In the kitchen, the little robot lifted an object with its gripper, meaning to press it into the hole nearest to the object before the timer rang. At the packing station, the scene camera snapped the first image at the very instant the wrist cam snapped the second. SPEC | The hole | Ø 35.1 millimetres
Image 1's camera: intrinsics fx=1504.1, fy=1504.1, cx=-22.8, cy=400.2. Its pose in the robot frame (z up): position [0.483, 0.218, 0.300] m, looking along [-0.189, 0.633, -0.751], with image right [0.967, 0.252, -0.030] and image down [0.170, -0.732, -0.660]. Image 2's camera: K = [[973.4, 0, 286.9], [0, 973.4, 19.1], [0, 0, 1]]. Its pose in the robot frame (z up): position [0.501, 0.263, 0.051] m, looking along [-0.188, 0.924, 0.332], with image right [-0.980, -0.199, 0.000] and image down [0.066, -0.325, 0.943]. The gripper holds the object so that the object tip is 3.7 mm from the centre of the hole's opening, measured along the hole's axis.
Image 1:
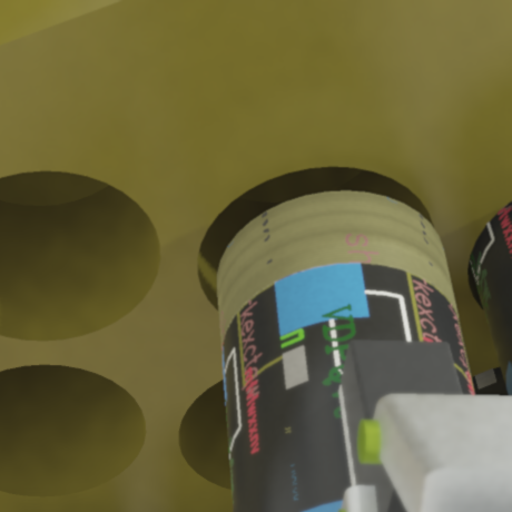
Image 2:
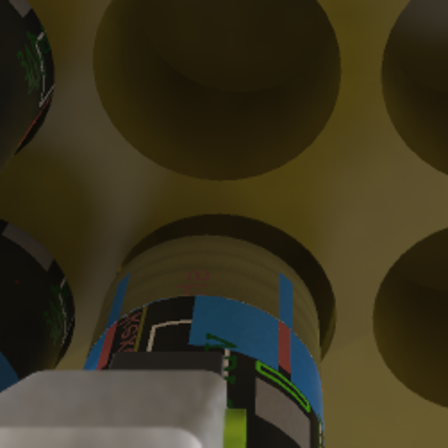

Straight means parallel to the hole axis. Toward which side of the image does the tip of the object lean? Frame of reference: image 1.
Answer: Right
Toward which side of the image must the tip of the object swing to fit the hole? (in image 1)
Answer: Left
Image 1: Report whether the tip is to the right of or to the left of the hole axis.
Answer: right
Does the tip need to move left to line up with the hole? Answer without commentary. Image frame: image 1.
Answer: yes
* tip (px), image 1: (329, 274)
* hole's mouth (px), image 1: (314, 257)
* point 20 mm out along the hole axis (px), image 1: (334, 354)
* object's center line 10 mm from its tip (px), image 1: (336, 322)
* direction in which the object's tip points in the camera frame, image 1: [0.05, -0.75, 0.66]
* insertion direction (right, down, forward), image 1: [0.01, -0.75, 0.66]
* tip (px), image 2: (209, 328)
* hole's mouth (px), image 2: (222, 313)
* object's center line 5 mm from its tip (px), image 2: (207, 350)
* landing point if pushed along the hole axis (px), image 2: (212, 313)
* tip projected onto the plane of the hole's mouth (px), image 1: (325, 256)
